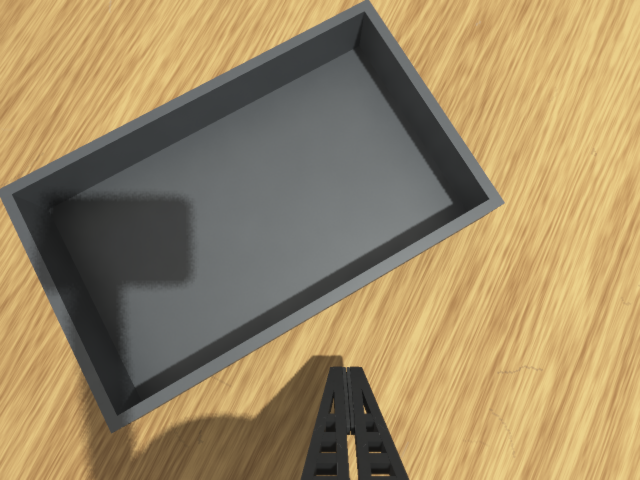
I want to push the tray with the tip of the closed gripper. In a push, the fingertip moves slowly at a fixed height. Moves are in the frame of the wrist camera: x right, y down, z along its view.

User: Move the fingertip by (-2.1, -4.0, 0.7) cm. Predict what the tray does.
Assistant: It slides along with almost no turn.

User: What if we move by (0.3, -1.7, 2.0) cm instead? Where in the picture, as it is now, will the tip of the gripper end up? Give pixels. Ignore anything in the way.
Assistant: (350, 313)

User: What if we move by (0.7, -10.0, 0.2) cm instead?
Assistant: (364, 87)
